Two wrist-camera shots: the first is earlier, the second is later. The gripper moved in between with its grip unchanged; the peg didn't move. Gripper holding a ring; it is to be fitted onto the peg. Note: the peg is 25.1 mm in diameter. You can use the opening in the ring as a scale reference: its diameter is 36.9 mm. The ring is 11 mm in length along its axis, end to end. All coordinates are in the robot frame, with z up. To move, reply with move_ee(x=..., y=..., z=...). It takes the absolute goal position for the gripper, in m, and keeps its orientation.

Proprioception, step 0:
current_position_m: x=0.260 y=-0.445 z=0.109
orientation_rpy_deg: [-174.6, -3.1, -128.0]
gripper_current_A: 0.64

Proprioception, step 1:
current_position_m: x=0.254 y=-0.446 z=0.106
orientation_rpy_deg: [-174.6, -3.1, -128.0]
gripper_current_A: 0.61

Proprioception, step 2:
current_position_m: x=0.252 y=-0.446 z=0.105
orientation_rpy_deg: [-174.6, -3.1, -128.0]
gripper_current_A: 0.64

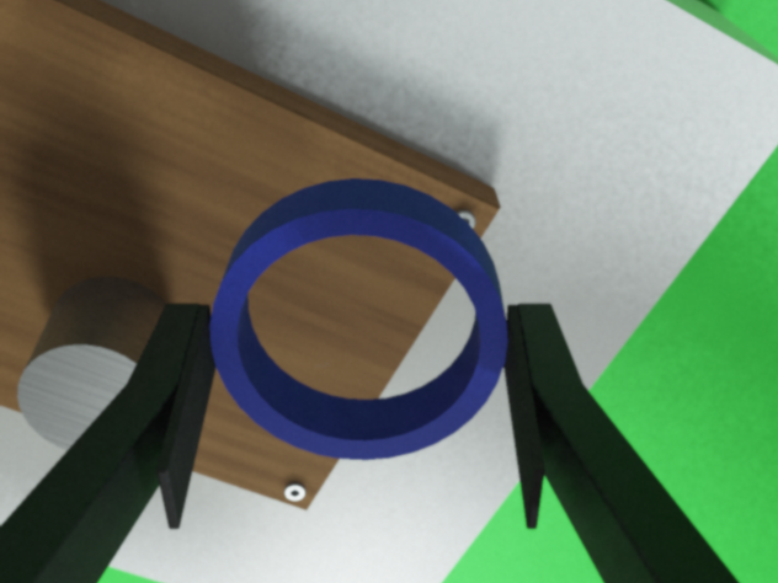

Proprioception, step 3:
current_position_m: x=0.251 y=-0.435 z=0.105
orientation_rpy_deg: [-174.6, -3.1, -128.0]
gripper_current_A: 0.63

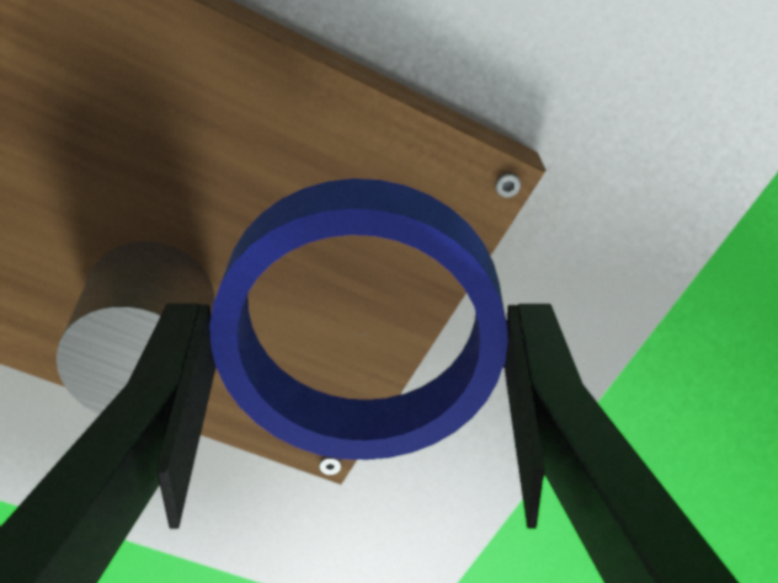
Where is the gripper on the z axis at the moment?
0.105 m

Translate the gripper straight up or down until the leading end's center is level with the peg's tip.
move_ee(x=0.251, y=-0.435, z=0.096)

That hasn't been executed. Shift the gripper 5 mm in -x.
move_ee(x=0.246, y=-0.435, z=0.105)
